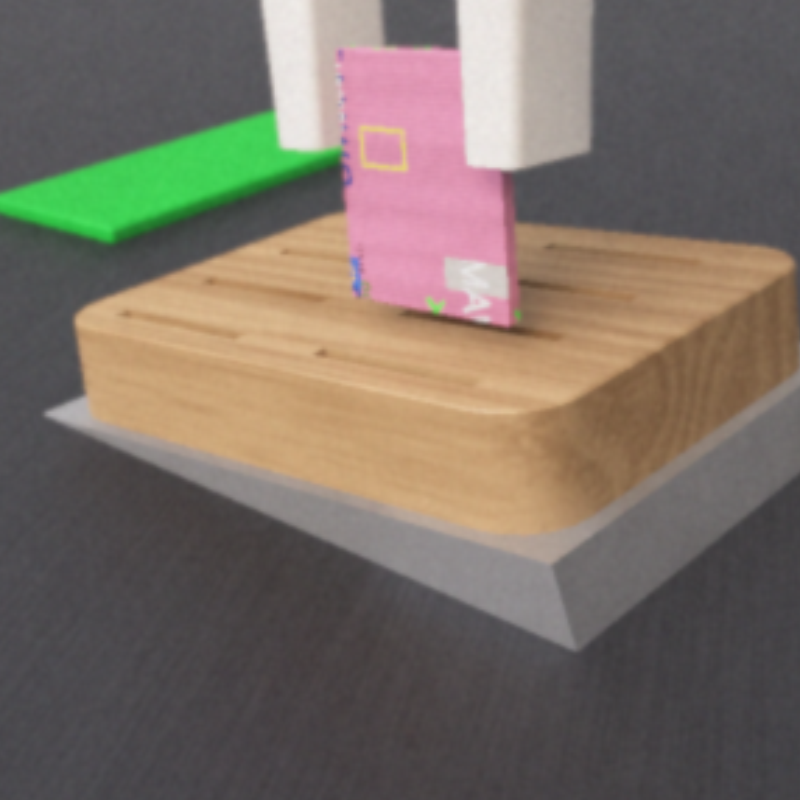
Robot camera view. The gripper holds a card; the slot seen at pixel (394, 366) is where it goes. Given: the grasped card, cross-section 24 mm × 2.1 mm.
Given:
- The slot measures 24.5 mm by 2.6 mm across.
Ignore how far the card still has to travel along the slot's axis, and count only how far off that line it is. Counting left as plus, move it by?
5.4 mm
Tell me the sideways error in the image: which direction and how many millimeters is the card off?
Right, 5.4 mm
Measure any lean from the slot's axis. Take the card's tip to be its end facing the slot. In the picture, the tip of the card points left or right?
left
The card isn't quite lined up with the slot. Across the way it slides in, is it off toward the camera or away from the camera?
away
